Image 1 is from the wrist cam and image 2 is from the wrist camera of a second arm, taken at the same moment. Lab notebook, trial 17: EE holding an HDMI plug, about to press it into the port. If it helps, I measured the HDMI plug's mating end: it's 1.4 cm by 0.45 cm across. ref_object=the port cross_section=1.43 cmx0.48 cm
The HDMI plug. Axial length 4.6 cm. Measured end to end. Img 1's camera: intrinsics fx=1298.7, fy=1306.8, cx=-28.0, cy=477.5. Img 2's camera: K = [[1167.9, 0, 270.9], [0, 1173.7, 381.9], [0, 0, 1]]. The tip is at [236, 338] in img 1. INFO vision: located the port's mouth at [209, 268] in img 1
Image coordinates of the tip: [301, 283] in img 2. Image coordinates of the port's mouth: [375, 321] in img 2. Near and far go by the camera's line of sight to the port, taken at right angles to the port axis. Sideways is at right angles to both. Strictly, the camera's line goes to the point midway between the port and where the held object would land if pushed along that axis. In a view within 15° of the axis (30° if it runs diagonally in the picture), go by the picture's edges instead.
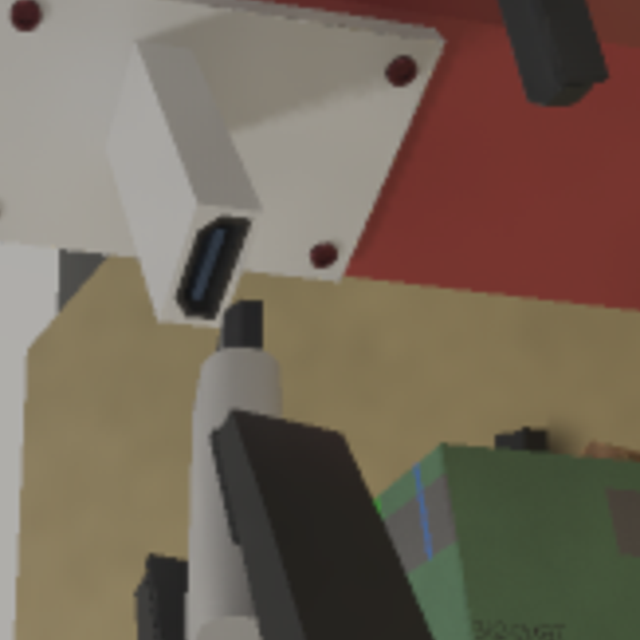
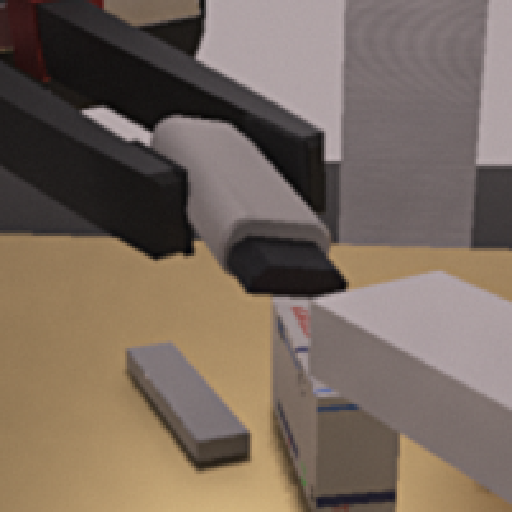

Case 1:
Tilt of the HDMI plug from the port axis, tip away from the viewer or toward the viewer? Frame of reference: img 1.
toward

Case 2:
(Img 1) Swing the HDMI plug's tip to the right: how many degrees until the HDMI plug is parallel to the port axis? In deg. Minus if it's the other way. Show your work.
Tip at [236, 338]
30 mm back along its center line: [235, 529]
If it were straight, that would be at [297, 502]
The difference has a component of 67.9 px to the left
At about 9.16 px/mm, that's 67.9 / 9.16 = 7.4 mm
Its tail end leans asin(7.4 / 30) = 14° that way, so its tip points to the right
Final answer: -14

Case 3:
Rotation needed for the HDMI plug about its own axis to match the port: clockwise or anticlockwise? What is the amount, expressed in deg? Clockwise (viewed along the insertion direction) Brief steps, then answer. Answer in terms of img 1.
Across its tip, its midline runs from [218, 336] to [254, 339]
Matched to the port, that would run from [219, 334] to [253, 341]
So it's rolled about 11° anticlockwise
Final answer: 11° clockwise
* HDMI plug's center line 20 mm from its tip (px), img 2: [250, 216]
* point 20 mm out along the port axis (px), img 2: [285, 274]
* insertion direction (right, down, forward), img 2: [0.53, 0.35, -0.77]
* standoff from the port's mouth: 15.9 mm
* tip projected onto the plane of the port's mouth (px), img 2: [374, 322]
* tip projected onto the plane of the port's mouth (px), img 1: [210, 267]
